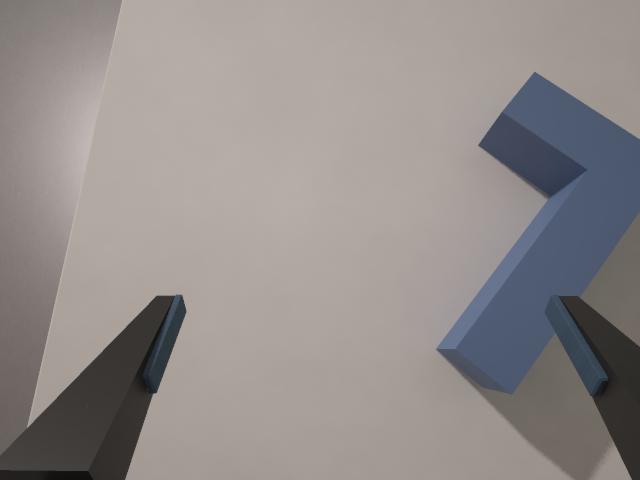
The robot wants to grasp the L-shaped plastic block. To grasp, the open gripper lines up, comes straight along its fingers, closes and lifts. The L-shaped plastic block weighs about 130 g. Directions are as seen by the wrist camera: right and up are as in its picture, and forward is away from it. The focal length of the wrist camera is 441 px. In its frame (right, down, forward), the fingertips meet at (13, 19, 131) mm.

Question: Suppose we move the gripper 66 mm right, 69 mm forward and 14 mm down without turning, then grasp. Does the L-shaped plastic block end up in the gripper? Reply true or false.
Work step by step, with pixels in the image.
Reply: Open fingertips: (376, 311) and (615, 311)
Their height above the table: 7 mm
Way in: clear.
The fingers overlap it by 41 mm from their tips.
Width at the pads: 47 mm
Once gripped, the pads press on it head-on.
Weight: about 130 g
Center of mass: (548, 225)
The pads can hold that.
Answer: true

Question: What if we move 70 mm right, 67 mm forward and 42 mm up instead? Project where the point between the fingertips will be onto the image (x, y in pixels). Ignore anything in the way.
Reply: (506, 188)

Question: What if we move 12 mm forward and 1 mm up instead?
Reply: (360, 293)
